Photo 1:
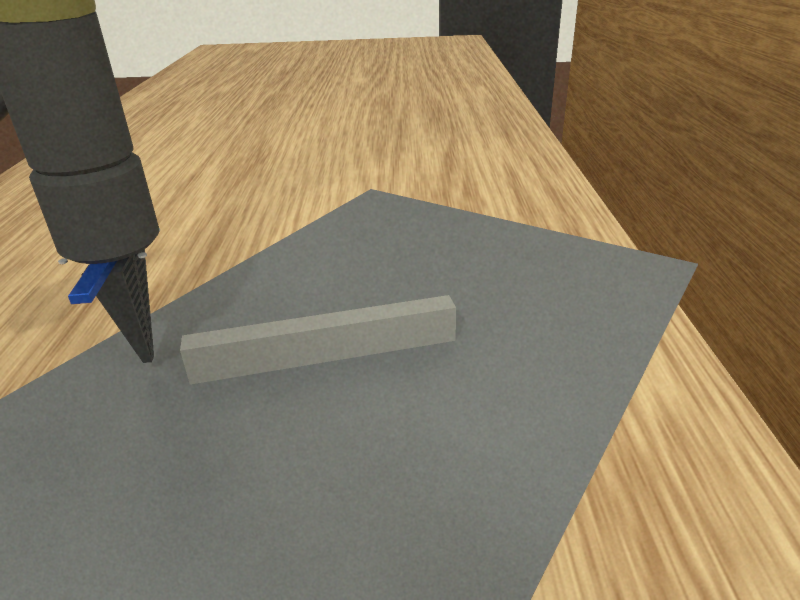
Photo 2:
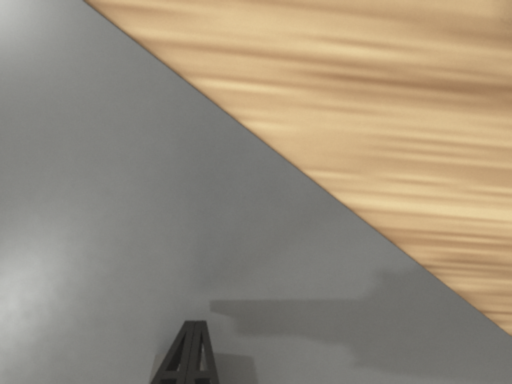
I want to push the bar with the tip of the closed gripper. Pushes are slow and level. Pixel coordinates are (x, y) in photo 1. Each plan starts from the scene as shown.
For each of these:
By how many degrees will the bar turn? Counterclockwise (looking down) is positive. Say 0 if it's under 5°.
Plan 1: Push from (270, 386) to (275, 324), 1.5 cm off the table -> -23
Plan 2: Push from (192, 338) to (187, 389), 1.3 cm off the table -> 21
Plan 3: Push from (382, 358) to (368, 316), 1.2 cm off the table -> 23
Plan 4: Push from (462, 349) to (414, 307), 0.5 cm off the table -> 25
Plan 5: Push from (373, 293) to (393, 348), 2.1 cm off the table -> -27
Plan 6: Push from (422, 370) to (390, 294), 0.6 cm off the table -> 37
